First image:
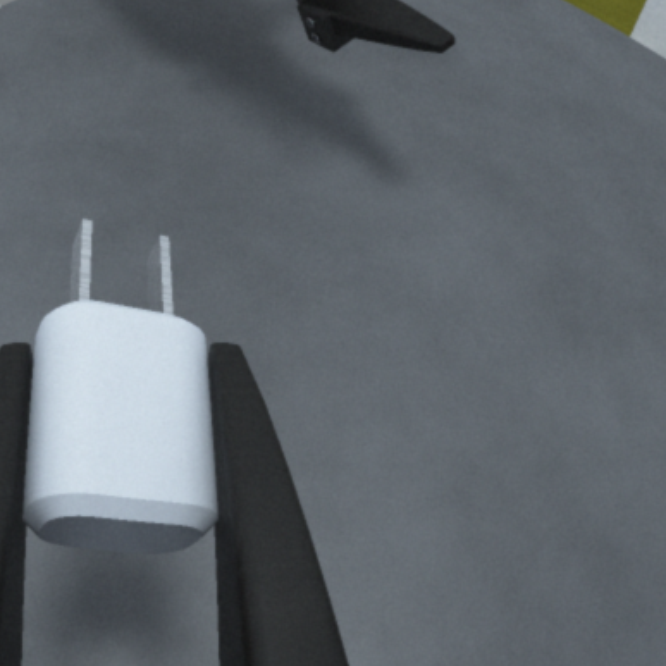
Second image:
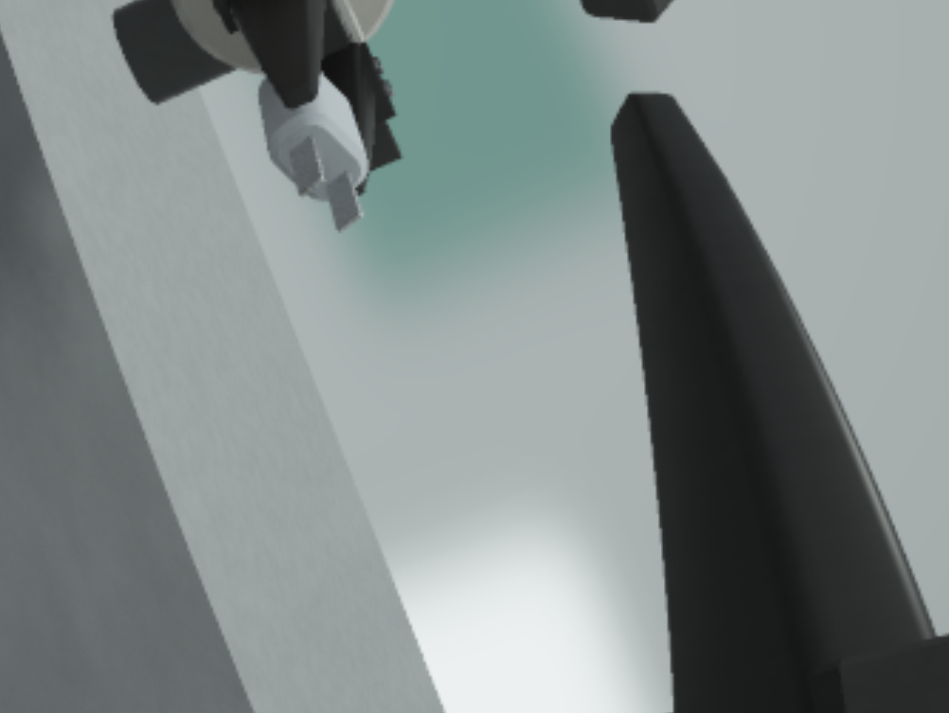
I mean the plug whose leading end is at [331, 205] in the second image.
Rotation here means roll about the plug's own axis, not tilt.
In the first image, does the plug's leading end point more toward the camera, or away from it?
Away
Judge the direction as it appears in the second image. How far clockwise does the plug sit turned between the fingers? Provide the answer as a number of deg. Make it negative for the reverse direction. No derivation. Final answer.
-17.3
